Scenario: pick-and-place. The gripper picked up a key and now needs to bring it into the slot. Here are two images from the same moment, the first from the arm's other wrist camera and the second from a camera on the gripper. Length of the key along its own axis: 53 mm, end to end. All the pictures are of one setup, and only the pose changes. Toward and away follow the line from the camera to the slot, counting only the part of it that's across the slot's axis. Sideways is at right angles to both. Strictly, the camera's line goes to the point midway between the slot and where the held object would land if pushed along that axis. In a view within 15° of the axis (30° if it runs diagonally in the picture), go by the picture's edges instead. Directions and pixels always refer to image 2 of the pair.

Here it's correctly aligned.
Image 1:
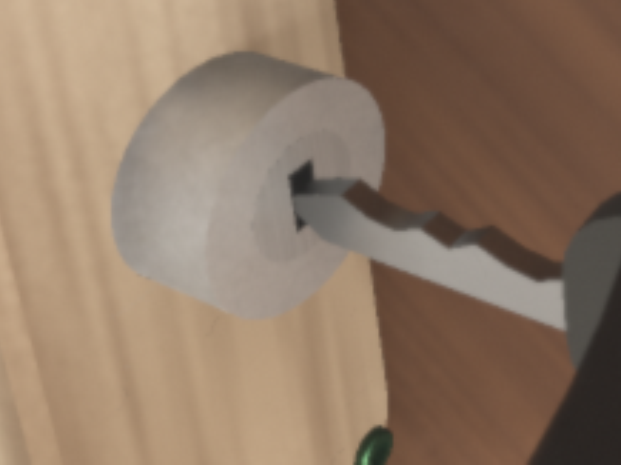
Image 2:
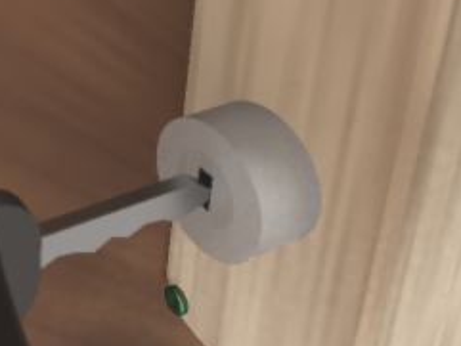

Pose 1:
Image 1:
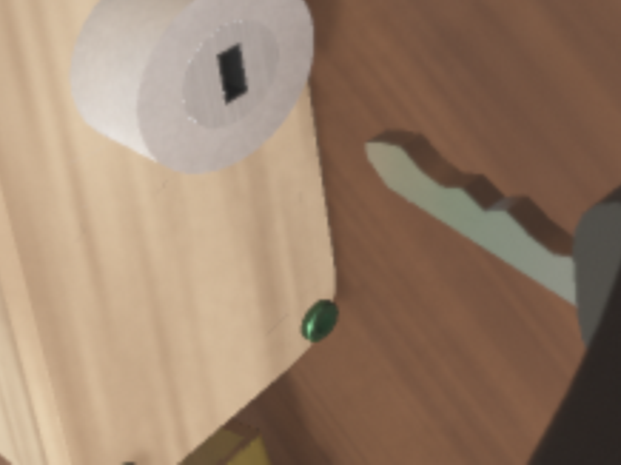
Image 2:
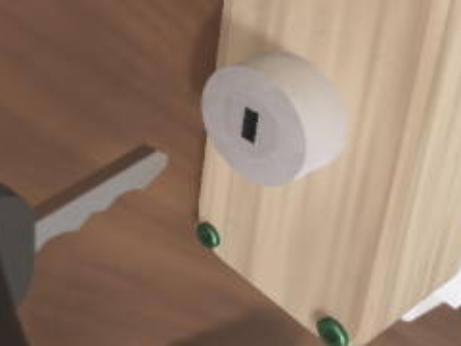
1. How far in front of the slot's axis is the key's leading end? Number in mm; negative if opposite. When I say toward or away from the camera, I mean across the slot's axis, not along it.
0.7

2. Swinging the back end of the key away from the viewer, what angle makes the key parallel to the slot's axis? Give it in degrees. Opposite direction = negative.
4.5

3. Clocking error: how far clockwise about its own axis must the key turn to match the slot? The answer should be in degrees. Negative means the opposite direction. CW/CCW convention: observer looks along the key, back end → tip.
-0.2

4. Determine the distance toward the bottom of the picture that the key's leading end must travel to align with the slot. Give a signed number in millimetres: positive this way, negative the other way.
1.0

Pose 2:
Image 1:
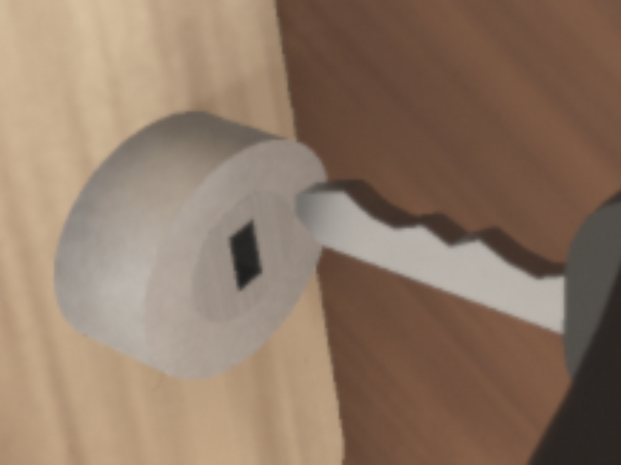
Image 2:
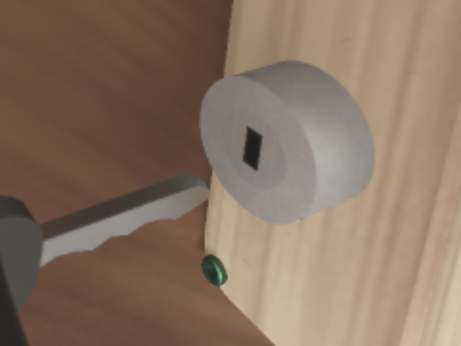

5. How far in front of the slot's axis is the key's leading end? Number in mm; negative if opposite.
-6.7

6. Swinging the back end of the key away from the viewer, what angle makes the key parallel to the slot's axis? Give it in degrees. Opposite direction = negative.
-0.2

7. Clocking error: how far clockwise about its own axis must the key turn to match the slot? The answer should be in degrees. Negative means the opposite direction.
-9.5

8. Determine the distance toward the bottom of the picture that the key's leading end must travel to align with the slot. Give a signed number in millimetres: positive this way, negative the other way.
-2.9

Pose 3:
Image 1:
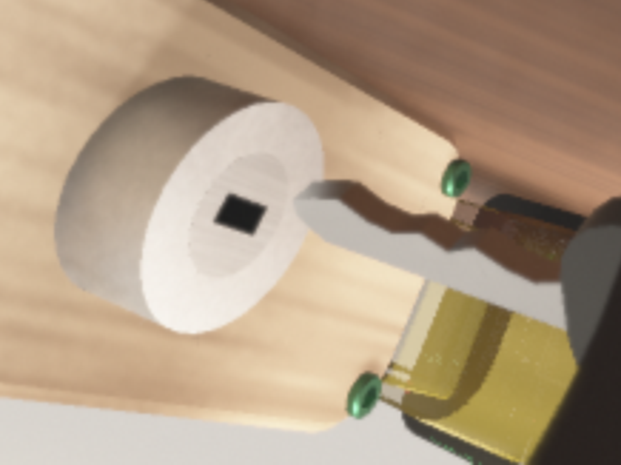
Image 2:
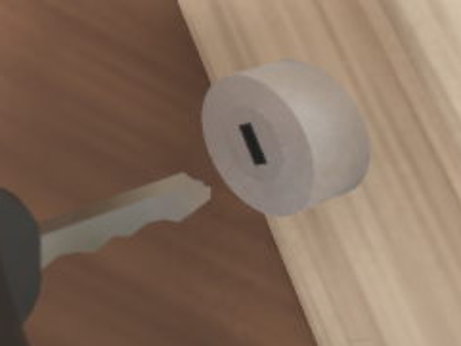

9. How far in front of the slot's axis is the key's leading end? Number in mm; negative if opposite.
-3.6

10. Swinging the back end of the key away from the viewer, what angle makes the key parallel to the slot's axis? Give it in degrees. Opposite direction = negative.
-0.3

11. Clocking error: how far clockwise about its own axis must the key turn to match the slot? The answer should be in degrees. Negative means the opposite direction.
-36.0

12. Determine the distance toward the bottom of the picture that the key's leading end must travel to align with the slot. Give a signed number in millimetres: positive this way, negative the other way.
-3.7
